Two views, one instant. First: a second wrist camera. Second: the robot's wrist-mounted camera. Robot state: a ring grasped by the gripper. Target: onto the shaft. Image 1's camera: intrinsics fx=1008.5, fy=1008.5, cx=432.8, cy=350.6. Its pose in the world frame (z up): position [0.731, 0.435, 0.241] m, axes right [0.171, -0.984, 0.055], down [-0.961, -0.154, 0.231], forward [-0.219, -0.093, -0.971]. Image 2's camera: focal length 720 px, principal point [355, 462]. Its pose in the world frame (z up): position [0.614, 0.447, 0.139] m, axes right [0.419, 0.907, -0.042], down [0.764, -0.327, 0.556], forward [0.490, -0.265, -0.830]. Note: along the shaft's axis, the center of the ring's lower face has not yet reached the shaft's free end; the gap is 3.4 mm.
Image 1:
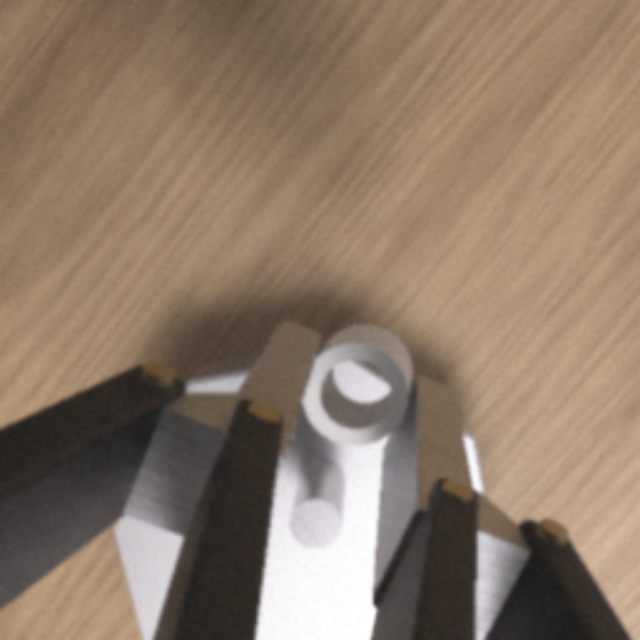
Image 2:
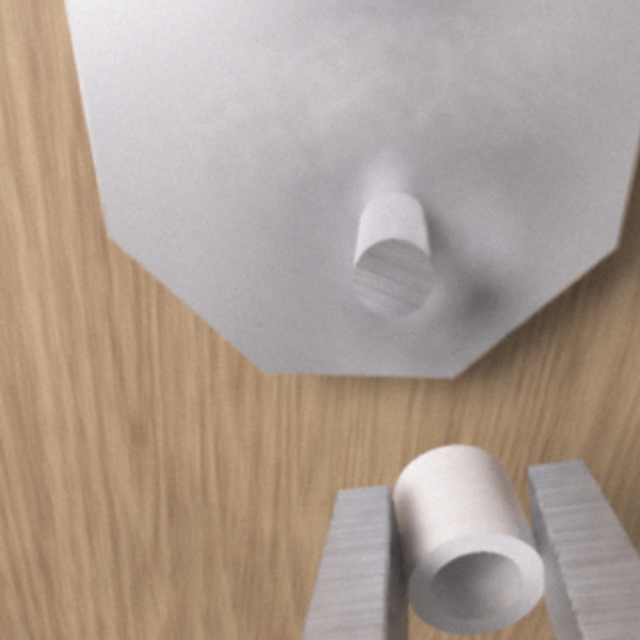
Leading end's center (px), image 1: [364, 371]
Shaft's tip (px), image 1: [316, 524]
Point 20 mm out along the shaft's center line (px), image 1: [310, 566]
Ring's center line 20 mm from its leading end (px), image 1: [355, 393]
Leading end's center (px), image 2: [452, 493]
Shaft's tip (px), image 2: [393, 279]
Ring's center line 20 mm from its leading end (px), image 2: [475, 580]
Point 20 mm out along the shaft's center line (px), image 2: [393, 338]
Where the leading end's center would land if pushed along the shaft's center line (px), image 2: [450, 481]
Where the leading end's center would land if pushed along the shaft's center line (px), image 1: [365, 367]
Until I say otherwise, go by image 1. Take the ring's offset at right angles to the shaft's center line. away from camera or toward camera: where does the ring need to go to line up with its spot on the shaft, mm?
away from camera, 35.0 mm
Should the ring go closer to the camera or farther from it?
Farther
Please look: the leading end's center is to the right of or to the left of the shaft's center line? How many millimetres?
Right, 6.6 mm
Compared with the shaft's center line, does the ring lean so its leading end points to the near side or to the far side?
Far side
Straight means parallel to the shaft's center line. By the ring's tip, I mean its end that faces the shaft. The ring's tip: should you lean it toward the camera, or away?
toward
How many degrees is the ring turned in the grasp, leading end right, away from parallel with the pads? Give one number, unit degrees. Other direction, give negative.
5
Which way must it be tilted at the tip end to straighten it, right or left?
left
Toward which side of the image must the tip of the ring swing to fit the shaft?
Left
